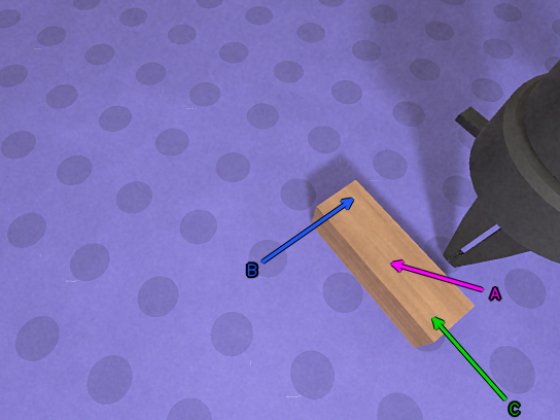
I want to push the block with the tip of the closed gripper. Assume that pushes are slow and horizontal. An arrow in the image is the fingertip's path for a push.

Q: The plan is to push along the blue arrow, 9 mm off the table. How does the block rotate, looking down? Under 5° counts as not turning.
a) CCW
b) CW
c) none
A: b
